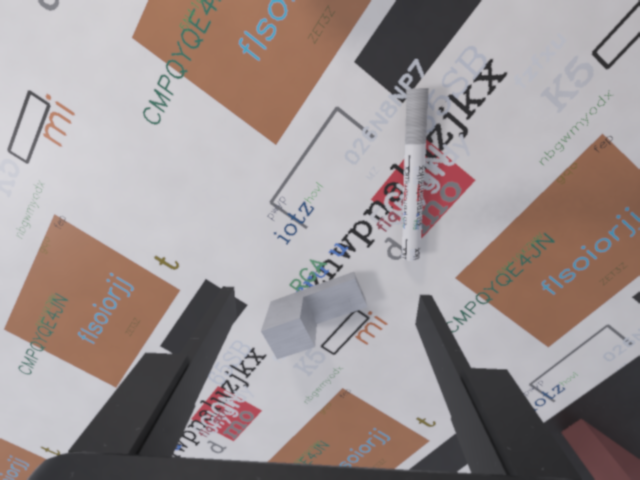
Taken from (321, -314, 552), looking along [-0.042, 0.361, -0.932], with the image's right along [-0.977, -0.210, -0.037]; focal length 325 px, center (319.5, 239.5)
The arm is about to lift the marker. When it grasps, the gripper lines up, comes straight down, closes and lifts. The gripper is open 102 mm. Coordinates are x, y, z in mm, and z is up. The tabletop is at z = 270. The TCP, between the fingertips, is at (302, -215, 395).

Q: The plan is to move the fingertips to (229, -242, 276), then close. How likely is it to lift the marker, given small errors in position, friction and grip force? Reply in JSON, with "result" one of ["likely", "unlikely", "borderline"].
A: {"result": "likely"}

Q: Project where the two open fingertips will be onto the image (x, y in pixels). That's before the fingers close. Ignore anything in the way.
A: (358, 220) and (474, 224)

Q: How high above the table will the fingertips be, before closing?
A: 6 mm

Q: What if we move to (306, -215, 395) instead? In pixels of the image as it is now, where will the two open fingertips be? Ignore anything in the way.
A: (229, 299) and (410, 307)

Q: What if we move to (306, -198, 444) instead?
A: (193, 391) and (424, 402)

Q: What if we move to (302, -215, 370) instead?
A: (246, 280) and (407, 287)

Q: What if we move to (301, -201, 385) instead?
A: (239, 313) and (406, 320)

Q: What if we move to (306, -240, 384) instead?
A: (238, 254) and (419, 261)

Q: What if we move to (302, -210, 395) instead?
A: (234, 308) and (414, 316)

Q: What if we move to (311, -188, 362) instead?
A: (231, 306) and (379, 313)

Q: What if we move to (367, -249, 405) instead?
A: (107, 228) and (315, 236)
